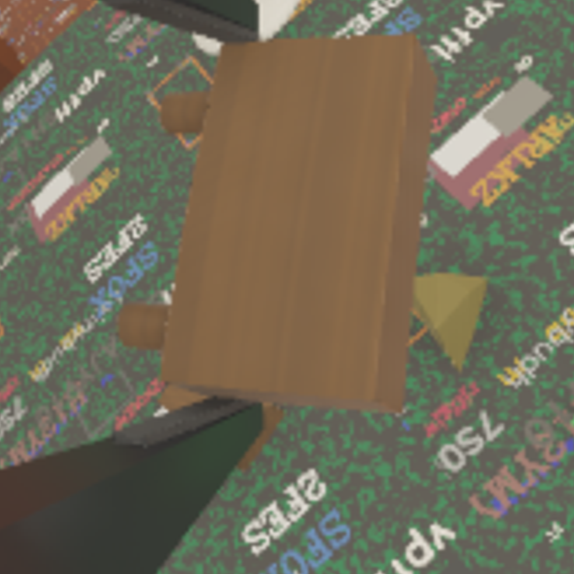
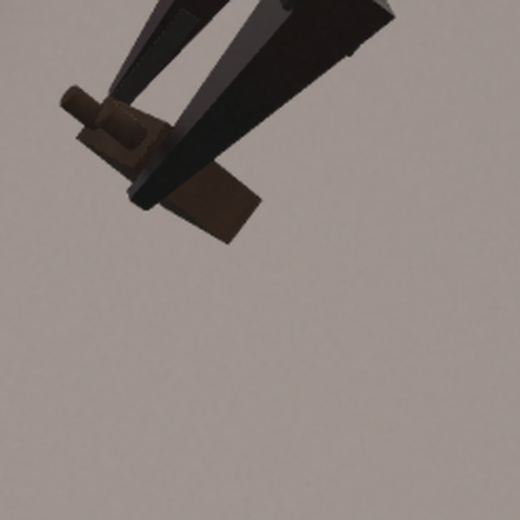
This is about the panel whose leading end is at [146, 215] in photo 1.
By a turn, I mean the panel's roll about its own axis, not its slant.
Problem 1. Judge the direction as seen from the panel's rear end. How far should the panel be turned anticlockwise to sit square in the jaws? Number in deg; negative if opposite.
19

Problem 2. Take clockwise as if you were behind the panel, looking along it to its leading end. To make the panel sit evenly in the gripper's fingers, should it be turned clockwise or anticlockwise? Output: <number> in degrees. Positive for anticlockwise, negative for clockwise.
19

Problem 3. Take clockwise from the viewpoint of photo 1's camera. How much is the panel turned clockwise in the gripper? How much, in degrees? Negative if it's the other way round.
19

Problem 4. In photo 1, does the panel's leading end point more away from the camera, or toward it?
away

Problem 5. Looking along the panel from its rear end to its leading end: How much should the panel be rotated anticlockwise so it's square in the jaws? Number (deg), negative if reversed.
19
